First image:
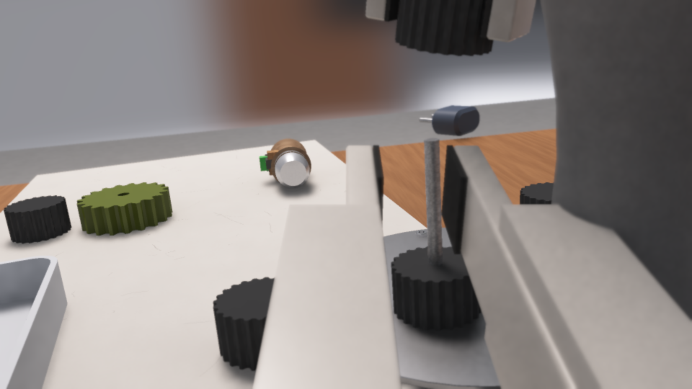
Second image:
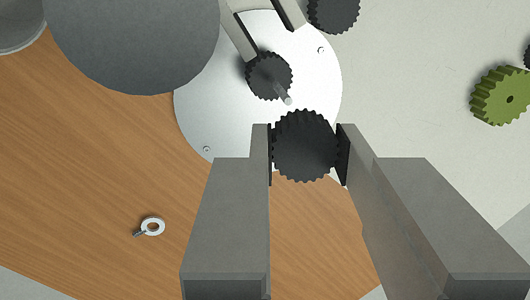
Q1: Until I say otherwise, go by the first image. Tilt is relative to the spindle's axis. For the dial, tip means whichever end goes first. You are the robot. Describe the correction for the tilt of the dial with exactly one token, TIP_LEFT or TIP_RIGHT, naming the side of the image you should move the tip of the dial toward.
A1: TIP_RIGHT
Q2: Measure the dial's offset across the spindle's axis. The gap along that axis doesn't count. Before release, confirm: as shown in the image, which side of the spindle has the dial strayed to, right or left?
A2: Right
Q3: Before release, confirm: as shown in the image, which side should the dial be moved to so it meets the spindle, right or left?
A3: Left
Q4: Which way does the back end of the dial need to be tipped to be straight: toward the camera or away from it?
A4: The back end needs to be tipped away from the camera.
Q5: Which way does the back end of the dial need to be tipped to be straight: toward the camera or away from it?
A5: The back end needs to be tipped away from the camera.
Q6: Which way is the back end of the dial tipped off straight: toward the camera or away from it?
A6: The back end is tipped toward the camera.
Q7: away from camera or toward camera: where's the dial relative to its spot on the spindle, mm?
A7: away from camera, 7 mm
